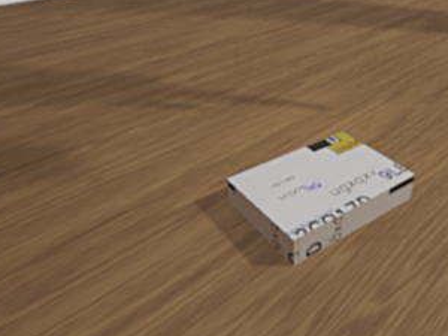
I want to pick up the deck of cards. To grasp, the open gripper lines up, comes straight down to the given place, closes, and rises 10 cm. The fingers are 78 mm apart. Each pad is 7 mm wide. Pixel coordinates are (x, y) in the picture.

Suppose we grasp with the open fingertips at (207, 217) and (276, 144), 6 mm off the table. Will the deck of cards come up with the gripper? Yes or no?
No
